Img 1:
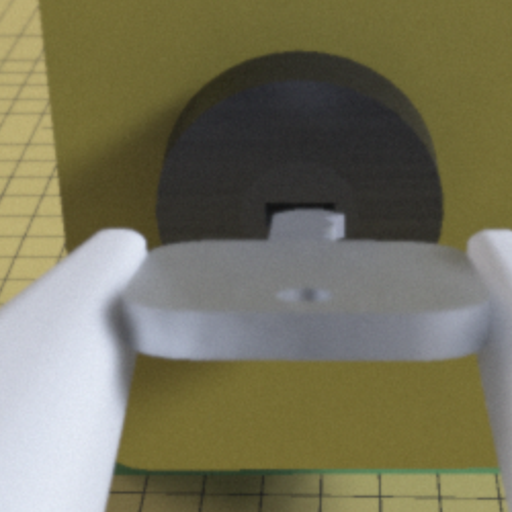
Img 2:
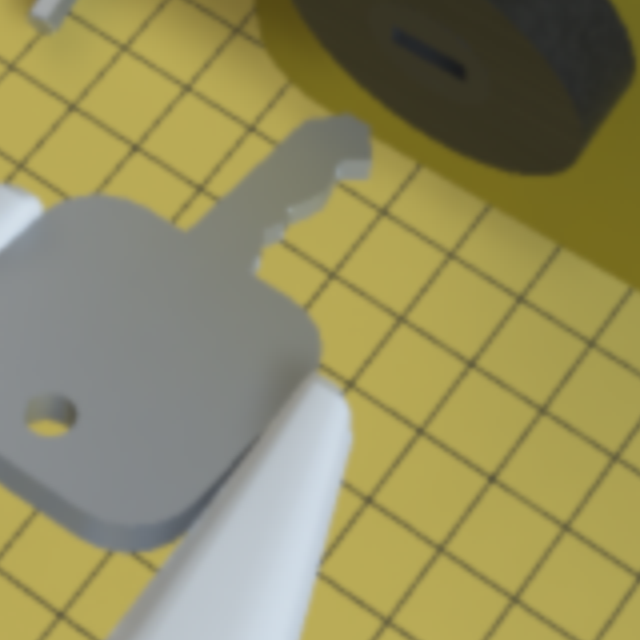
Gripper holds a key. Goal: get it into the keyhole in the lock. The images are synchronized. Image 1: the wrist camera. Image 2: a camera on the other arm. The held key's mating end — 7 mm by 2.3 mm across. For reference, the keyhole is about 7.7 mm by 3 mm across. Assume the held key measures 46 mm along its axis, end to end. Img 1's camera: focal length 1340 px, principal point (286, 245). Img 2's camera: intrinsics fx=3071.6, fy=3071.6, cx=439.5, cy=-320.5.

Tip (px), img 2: (357, 129)
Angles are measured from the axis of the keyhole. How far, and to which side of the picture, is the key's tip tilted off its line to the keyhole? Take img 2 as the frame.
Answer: 7° to the right
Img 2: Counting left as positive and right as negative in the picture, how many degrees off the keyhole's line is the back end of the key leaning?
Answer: 7°
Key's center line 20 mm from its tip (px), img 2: (214, 267)
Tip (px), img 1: (309, 220)
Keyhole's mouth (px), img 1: (299, 214)
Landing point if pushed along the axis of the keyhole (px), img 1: (309, 168)
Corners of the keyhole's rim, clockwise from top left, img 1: (264, 202), (334, 202), (334, 226), (265, 227)
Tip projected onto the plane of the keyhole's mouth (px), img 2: (437, 25)
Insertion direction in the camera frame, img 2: [0.56, -0.67, 0.49]
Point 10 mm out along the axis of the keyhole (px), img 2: (363, 138)
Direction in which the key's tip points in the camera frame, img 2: [0.55, -0.44, 0.71]
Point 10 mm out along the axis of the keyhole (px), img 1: (299, 259)
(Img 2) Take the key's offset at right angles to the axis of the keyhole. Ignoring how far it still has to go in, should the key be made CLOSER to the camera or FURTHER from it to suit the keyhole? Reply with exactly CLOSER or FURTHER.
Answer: FURTHER
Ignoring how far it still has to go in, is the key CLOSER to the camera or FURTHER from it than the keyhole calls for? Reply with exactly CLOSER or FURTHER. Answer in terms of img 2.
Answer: CLOSER
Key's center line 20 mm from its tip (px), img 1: (307, 259)
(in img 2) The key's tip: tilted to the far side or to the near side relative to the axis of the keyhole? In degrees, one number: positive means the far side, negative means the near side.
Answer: +17
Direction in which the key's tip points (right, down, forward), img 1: [0.02, -0.19, 0.98]
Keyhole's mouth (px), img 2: (429, 53)
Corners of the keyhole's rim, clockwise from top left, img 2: (391, 23), (465, 65), (466, 82), (393, 41)
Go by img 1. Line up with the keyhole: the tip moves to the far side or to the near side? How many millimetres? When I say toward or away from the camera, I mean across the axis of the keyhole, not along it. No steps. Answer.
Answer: 6 mm to the far side
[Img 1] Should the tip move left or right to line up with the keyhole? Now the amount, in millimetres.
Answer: 1 mm left
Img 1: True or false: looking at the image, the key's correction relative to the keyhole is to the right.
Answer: False
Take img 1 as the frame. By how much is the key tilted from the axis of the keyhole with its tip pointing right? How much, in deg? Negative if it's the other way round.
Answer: +1
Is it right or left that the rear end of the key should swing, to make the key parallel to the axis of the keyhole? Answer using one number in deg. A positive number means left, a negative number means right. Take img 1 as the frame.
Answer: -1
